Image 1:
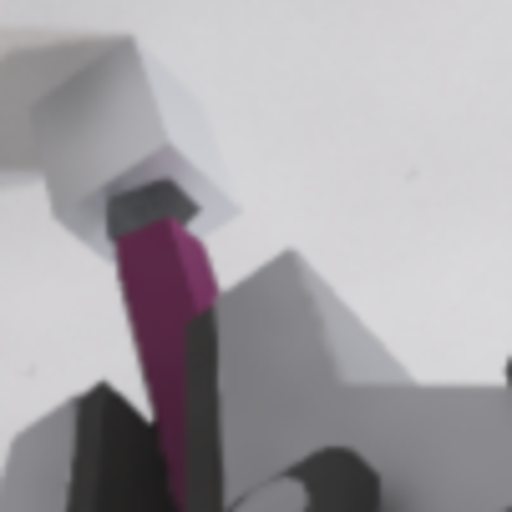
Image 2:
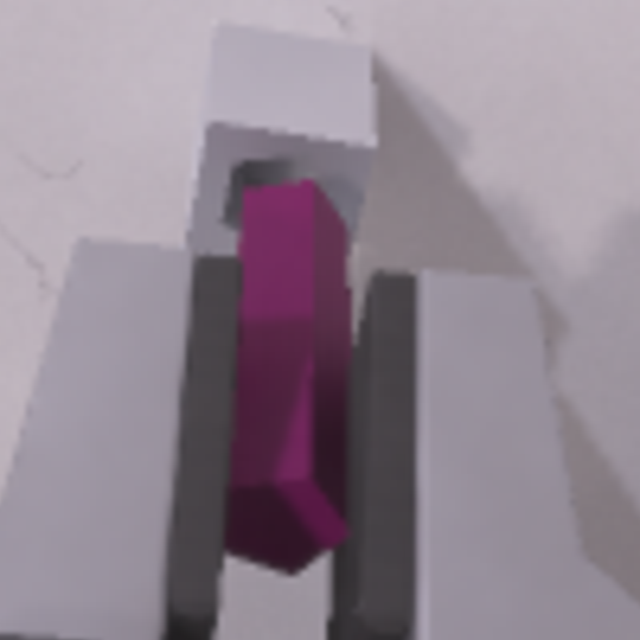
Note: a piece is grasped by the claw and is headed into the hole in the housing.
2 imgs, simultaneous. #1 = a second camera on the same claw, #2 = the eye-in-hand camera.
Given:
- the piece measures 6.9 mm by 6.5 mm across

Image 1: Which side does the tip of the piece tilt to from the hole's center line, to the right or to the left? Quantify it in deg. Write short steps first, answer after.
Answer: Tip at [155, 253]
10 mm back along its center line: [184, 356]
If it were straight, that would be at [187, 359]
The difference has a component of 1.7 px to the left
At about 15.25 px/mm, that's 1.7 / 15.25 = 0.1 mm
Its tail end leans asin(0.1 / 10) = 1° that way, so its tip points to the right
=> Right, 1 degree
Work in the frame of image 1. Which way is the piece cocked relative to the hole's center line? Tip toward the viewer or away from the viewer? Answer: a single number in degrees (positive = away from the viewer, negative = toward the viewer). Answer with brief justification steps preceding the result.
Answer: Tip at [155, 253]
10 mm back along its center line: [184, 356]
If it were straight, that would be at [187, 359]
The difference has a component of 3.2 px toward the viewer
At about 9.25 px/mm, that's 3.2 / 9.25 = 0.3 mm
Its tail end leans asin(0.3 / 10) = 2° that way, so its tip points away from the viewer
=> 2
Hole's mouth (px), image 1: [150, 215]
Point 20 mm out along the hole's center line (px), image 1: [216, 435]
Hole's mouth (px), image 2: [278, 202]
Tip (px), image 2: [289, 224]
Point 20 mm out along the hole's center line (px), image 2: [273, 406]
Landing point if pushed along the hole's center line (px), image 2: [289, 197]
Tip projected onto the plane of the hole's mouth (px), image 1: [146, 223]
